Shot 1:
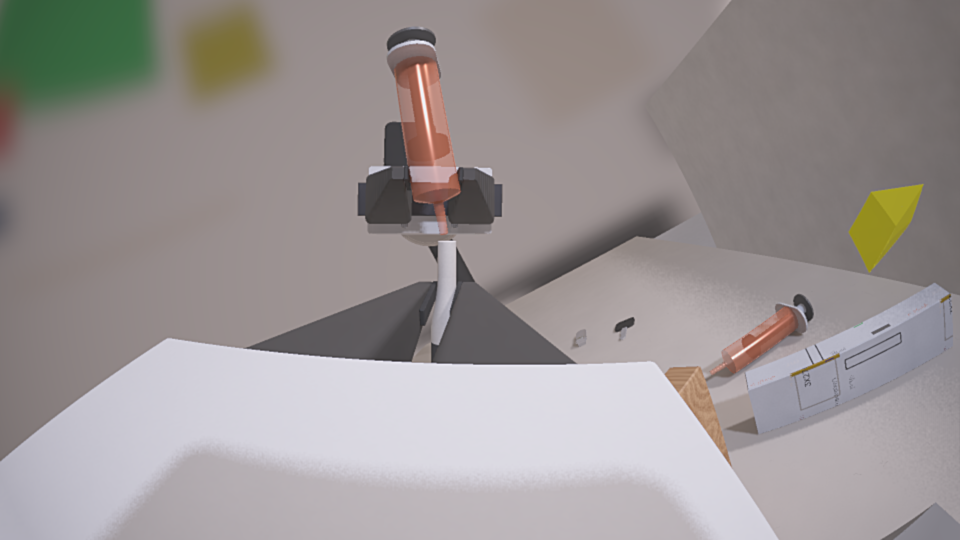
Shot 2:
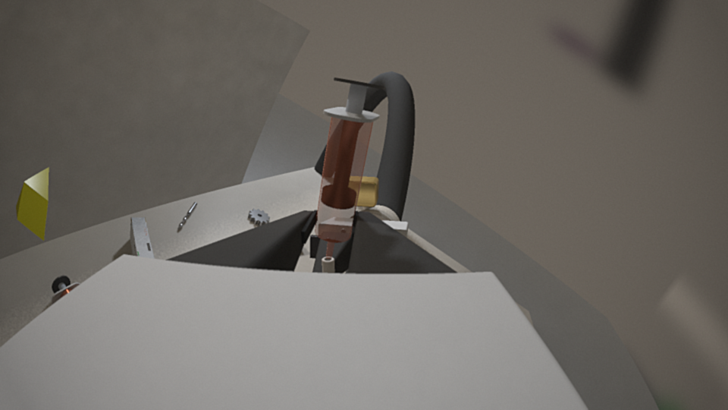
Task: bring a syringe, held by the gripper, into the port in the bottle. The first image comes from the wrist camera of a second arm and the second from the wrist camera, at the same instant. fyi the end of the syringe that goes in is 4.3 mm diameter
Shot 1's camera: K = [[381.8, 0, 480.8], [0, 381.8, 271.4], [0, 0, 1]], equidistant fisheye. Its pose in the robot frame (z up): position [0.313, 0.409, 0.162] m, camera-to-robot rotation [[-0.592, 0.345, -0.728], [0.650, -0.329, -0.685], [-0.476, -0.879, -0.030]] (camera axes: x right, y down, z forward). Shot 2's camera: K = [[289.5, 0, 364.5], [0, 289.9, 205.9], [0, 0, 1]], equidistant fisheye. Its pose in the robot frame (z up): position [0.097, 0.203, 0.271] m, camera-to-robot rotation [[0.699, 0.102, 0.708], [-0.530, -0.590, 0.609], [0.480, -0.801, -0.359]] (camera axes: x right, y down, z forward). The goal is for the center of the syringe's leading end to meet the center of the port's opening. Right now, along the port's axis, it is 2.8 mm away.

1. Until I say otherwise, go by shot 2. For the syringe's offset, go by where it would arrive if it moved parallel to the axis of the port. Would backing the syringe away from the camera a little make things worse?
No
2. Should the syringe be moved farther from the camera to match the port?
Yes
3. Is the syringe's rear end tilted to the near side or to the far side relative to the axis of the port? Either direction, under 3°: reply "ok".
Near side
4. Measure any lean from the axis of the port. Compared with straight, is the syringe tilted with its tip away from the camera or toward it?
It's tilted with its tip away from the camera.
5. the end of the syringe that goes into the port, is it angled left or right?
left
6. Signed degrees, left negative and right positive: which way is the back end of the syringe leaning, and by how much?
+9°
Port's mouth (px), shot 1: x=446, y=240
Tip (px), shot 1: x=444, y=234
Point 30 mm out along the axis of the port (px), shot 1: x=447, y=167
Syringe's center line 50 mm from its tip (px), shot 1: x=424, y=124
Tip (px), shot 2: x=328, y=257
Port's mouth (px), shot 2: x=327, y=259
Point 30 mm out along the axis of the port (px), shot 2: x=326, y=210
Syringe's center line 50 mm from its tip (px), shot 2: x=342, y=175
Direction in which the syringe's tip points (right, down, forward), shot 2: [-0.19, 0.89, 0.41]
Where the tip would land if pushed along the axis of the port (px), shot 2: x=329, y=261
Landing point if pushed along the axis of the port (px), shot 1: x=443, y=240
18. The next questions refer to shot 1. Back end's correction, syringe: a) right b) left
a
